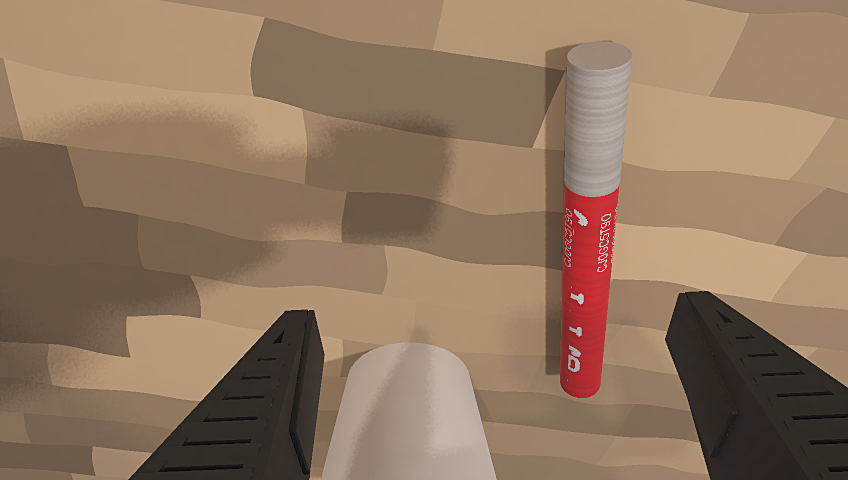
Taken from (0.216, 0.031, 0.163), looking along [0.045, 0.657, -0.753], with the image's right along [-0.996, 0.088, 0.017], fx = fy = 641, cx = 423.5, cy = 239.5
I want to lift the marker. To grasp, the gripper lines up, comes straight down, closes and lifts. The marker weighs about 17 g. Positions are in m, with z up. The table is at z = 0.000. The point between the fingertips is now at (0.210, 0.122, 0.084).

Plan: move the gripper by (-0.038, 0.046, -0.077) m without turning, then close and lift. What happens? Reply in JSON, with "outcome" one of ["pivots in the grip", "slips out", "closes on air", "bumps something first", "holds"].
{"outcome": "holds"}
